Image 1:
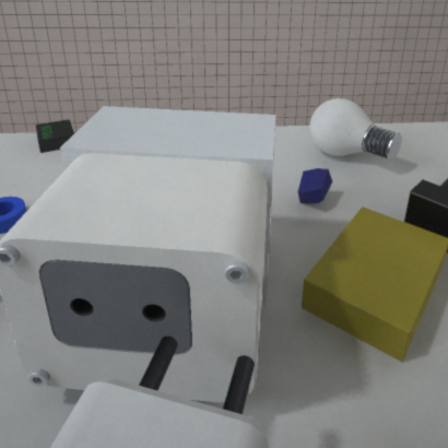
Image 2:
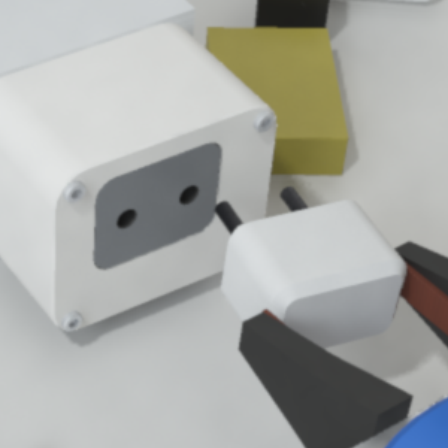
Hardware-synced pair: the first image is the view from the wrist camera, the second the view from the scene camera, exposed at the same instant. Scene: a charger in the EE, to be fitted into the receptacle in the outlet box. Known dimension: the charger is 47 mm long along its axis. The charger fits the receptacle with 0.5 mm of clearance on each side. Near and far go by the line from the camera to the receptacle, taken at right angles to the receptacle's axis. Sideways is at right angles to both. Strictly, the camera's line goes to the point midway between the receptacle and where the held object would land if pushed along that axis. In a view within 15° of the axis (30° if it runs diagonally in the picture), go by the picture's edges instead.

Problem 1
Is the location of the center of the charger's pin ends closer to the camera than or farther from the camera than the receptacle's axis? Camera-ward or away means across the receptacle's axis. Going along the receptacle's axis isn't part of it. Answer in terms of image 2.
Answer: farther
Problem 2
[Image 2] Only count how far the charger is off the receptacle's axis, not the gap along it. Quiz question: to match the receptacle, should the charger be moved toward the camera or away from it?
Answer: Toward it
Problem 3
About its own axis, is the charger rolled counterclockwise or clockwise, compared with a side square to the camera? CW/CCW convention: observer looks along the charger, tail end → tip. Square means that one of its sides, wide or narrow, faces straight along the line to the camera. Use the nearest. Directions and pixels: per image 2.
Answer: clockwise
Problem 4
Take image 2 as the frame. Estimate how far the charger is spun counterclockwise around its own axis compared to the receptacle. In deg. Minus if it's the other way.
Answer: -2
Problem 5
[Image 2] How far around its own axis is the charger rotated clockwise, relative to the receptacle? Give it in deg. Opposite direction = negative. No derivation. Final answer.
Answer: 2
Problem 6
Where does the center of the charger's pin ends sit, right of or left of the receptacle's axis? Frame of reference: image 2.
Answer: right
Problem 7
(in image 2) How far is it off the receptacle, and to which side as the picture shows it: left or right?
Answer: 19.0 mm to the right
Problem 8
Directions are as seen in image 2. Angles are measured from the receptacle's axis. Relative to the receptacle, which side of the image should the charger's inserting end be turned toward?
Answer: Left
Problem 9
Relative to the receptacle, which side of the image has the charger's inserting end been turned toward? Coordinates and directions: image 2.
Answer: Right
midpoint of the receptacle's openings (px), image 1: (117,310)
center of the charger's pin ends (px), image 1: (207,350)
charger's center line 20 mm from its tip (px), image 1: (175,438)
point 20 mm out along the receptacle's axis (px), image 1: (84,384)
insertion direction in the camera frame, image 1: [0.08, -0.40, 0.91]
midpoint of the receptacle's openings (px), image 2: (158,206)
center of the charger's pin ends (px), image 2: (254,199)
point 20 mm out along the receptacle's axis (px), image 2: (201,252)
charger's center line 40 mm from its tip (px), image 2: (326,299)
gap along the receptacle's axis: 7.9 mm
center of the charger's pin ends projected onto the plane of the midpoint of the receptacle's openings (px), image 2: (236,181)
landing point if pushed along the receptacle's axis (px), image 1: (212,322)
